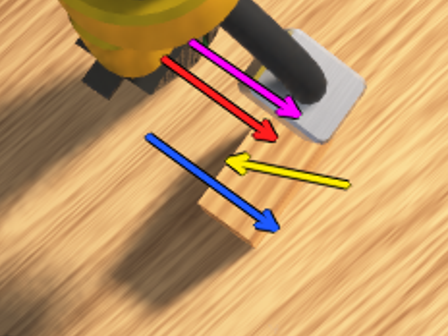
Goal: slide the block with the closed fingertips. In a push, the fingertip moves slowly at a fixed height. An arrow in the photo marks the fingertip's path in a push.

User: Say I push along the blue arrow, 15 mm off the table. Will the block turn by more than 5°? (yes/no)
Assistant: yes
